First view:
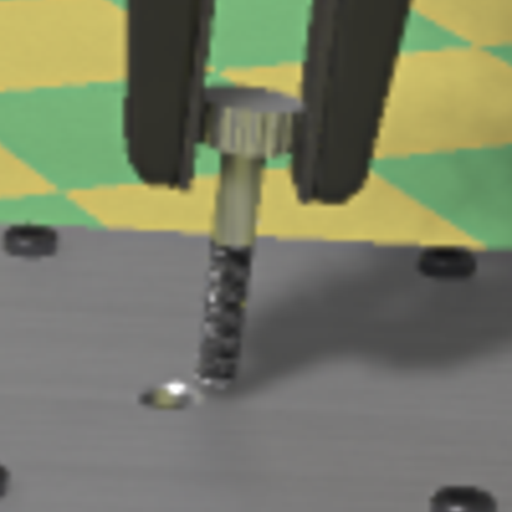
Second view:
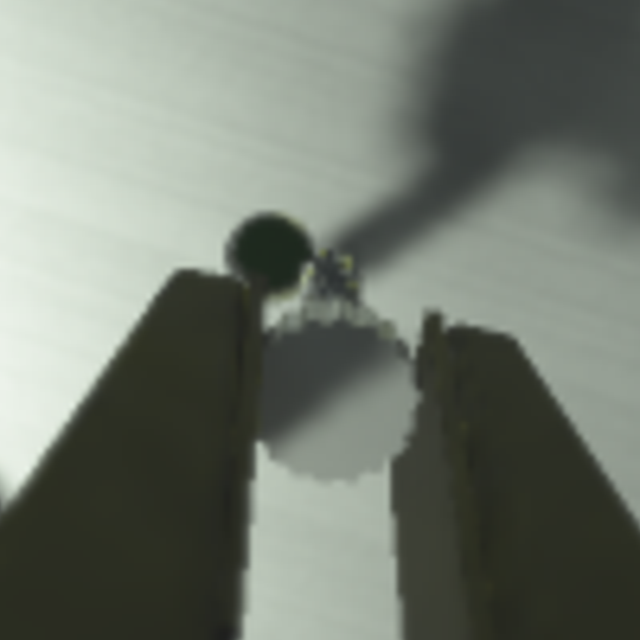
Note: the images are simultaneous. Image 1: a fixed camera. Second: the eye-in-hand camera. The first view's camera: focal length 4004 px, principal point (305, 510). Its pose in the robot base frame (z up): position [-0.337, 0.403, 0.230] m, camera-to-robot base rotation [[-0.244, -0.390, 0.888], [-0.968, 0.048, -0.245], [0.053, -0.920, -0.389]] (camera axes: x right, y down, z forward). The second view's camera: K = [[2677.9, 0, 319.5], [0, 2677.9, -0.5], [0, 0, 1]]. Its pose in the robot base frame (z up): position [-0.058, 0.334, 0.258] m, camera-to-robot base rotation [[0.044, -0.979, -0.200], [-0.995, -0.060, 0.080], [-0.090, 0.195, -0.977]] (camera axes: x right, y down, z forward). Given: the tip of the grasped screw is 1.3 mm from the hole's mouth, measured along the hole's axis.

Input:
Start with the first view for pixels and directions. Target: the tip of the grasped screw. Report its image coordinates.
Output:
(214, 378)
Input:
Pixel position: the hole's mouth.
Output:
(167, 396)
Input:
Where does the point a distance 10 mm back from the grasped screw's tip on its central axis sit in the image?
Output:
(233, 234)
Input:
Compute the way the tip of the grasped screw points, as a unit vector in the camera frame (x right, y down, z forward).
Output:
[-0.13, 0.93, 0.33]
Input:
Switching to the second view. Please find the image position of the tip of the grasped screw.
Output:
(330, 277)
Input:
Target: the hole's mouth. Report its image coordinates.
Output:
(271, 257)
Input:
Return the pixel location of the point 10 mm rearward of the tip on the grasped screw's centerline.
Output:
(331, 337)
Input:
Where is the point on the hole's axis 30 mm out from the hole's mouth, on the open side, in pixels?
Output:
(186, 485)
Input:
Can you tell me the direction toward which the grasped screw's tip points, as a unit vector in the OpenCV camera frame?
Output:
[0.00, -0.16, 0.99]
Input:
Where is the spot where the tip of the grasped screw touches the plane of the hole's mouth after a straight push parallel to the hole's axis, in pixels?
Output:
(333, 269)
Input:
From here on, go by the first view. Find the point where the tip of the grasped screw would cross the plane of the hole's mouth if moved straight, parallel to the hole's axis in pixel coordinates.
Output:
(213, 396)
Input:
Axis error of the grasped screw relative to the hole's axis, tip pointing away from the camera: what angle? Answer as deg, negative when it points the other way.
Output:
-3
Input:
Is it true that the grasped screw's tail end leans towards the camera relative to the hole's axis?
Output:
No
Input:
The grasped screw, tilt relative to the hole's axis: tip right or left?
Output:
Left
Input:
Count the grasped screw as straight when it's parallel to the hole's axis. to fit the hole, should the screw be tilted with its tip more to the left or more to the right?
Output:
right
